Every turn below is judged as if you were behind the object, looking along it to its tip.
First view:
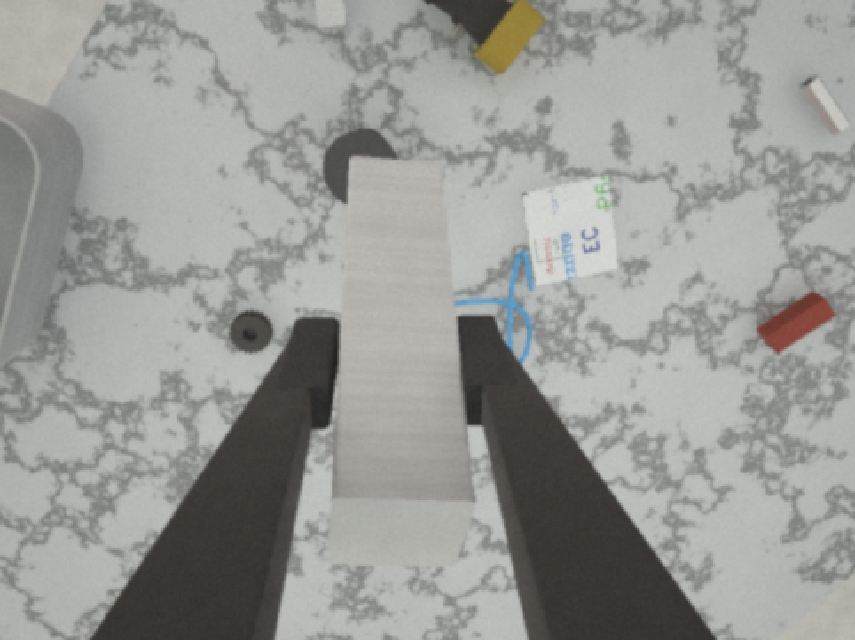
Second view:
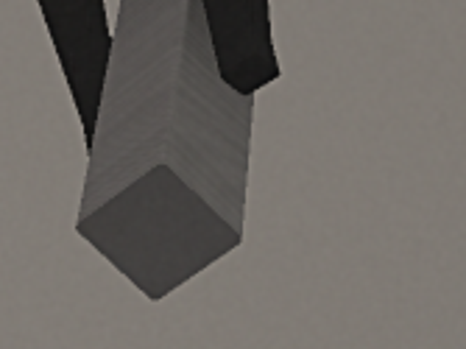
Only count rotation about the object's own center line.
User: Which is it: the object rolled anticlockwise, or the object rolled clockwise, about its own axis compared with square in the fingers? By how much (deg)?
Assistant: 6° clockwise

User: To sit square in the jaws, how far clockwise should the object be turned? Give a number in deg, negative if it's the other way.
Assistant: -6
